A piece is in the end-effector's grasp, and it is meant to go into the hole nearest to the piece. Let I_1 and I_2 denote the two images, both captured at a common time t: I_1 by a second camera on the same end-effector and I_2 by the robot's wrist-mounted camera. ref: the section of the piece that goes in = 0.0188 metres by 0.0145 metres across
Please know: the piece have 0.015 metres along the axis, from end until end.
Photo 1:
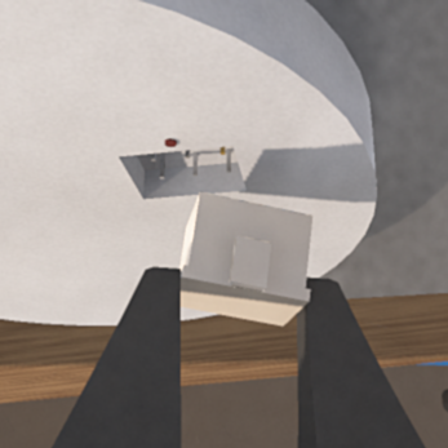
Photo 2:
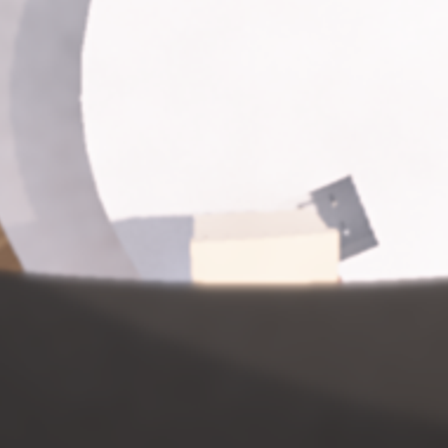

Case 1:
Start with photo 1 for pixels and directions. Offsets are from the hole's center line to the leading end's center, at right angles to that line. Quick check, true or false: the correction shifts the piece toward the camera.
True
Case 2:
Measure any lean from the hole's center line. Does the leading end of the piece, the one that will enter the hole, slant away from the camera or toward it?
toward
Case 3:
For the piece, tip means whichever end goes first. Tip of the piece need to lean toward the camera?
No
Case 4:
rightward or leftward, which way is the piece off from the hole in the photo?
rightward
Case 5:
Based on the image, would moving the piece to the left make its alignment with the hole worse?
No
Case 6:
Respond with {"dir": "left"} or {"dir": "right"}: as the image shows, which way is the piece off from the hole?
{"dir": "right"}
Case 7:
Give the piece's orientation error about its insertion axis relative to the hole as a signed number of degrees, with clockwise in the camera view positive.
22°
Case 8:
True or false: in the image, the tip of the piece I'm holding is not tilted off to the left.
True
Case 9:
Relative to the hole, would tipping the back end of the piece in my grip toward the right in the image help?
Yes
